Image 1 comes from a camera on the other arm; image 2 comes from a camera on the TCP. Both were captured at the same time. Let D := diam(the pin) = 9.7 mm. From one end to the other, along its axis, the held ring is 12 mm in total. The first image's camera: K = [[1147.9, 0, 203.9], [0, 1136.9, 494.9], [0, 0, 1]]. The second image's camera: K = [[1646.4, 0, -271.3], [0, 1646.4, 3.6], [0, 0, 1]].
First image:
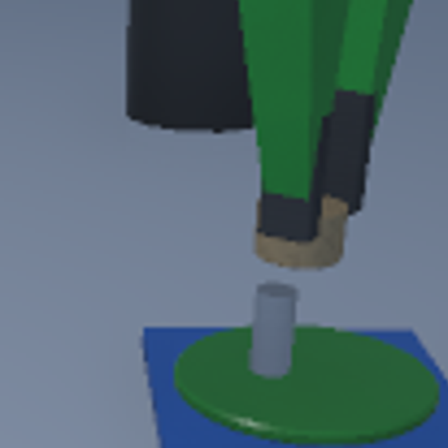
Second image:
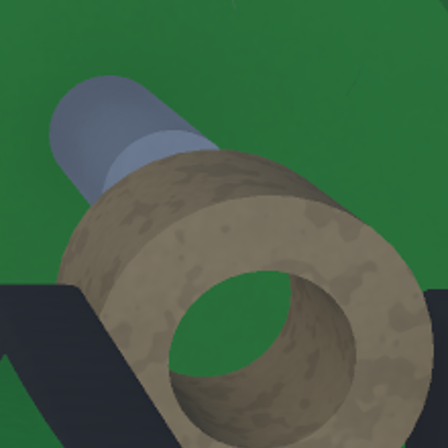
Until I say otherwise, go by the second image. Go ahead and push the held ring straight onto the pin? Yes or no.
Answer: No. Move the held ring 4 mm toward the top of the picture. Then slide it straight on.
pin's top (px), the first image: (276, 289)
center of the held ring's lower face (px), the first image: (297, 254)
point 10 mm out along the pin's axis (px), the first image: (280, 248)
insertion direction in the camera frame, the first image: [-0.05, 0.86, 0.51]
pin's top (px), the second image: (170, 196)
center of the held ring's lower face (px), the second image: (206, 297)
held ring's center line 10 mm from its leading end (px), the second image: (254, 351)
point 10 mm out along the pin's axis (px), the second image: (210, 237)
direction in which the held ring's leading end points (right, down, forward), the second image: [0.00, -0.15, 0.99]
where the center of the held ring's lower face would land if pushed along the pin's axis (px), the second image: (170, 254)
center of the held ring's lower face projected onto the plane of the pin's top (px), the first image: (294, 293)
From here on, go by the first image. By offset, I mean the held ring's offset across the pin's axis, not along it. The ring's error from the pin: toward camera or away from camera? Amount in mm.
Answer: Toward camera, 1 mm.
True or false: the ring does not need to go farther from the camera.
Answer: False
